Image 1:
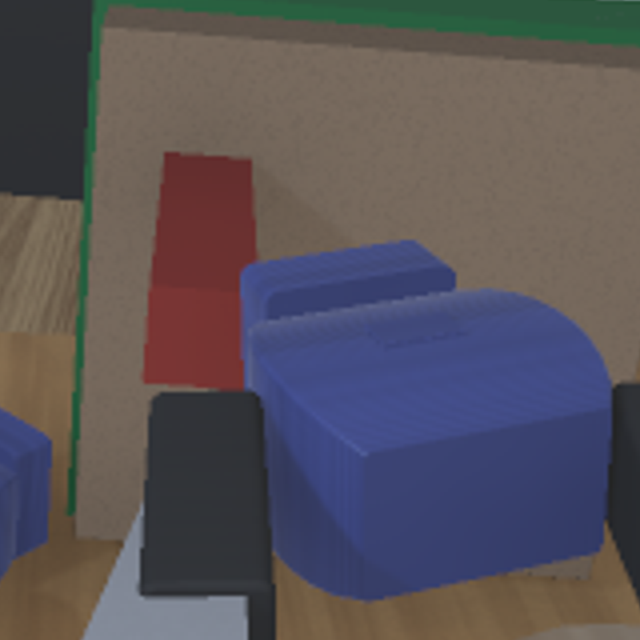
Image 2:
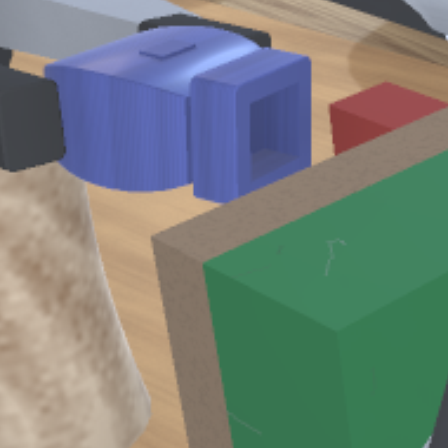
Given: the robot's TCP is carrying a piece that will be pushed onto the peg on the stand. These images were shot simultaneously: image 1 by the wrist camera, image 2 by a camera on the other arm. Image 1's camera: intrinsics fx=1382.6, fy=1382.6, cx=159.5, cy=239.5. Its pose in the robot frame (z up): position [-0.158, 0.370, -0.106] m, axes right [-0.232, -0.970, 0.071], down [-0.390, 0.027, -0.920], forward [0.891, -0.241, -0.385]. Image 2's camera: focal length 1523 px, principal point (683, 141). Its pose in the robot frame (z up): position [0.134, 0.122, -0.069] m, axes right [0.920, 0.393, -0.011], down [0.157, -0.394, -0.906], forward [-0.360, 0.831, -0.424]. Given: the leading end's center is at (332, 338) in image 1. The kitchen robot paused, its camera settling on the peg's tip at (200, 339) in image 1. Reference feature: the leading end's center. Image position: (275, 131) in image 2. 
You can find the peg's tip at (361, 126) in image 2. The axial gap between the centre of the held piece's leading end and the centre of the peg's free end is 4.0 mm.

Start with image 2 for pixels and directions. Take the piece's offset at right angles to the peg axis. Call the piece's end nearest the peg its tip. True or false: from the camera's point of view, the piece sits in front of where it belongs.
True
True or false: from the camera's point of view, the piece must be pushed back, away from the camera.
True
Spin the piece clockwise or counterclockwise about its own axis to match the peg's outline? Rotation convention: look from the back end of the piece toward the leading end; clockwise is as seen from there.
clockwise
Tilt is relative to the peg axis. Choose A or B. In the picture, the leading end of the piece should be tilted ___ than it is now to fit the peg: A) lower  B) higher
A
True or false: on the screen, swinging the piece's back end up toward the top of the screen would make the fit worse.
False
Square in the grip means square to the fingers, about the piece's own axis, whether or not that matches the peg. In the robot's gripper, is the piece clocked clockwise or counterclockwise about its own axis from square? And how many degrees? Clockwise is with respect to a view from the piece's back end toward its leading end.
counterclockwise, 0.6°
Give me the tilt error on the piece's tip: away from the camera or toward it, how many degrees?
Away from the camera, 15.9°
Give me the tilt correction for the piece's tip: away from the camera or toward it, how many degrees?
Toward the camera, 15.9°
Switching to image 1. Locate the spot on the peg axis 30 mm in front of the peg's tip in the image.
(195, 474)
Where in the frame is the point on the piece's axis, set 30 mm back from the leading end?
(448, 463)
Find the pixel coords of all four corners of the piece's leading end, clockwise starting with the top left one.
(239, 264), (421, 236), (417, 406), (244, 438)
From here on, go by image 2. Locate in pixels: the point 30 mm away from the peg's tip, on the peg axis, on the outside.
(257, 86)
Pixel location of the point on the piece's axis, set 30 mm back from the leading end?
(132, 97)
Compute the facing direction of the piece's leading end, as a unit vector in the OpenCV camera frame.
[0.93, 0.20, -0.31]
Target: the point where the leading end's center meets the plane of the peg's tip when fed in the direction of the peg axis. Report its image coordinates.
(290, 137)
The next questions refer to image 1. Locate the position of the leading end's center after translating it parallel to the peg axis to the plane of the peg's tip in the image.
(329, 323)
